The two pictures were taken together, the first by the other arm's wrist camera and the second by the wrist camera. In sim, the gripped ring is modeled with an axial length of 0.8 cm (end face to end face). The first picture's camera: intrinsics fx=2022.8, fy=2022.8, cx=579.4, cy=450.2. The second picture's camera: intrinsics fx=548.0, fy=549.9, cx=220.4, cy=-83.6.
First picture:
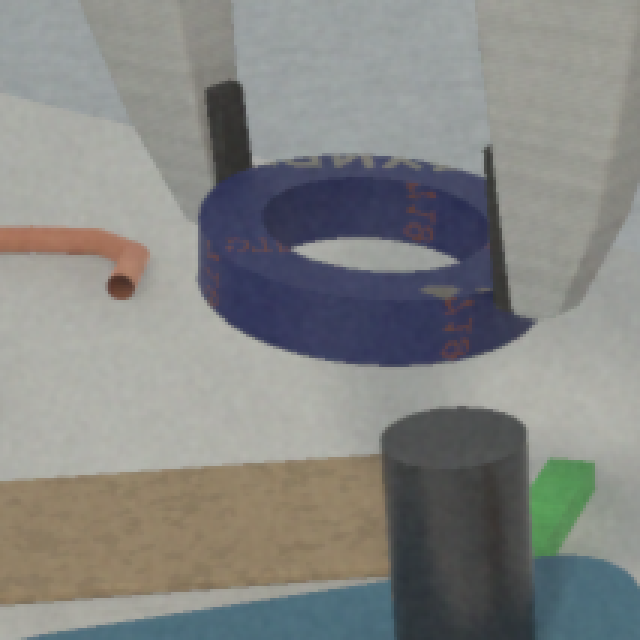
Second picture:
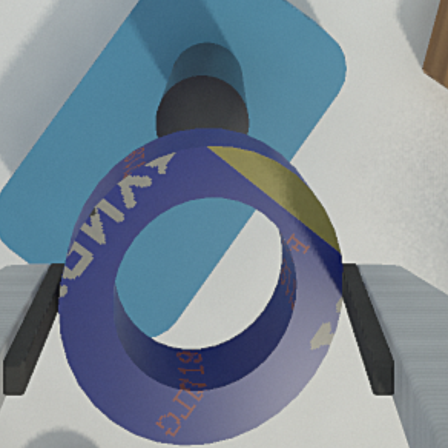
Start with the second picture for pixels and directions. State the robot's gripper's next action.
Tilt the gripped ring's rear end 9° left, pivoting on its leading end. Move the gripped ring 12 mm to the near side. Then slide it straight on.

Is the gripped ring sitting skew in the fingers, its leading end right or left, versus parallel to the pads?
left
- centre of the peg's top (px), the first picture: (453, 436)
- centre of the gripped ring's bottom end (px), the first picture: (373, 285)
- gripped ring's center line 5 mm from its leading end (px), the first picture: (375, 244)
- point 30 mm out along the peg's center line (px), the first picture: (439, 197)
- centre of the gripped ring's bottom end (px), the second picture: (200, 260)
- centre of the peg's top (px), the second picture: (202, 122)
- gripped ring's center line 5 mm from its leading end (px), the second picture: (204, 281)
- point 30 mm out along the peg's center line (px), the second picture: (194, 198)
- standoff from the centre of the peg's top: 23 mm
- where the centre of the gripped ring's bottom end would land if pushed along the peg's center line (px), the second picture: (205, 187)
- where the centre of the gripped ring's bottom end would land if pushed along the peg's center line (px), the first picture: (387, 473)
